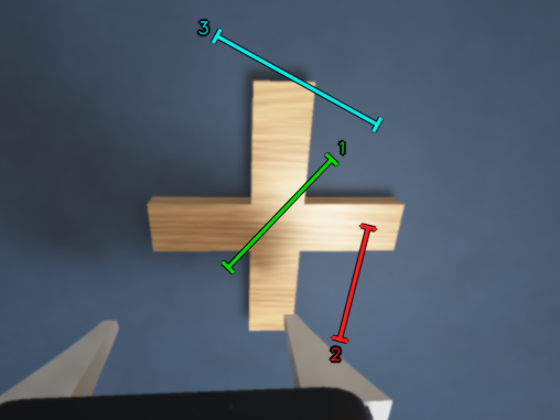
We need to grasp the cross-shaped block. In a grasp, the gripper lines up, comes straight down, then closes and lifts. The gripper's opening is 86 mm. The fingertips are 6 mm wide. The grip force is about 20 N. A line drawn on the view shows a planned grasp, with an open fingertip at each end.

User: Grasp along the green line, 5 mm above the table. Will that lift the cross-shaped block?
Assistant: Yes.
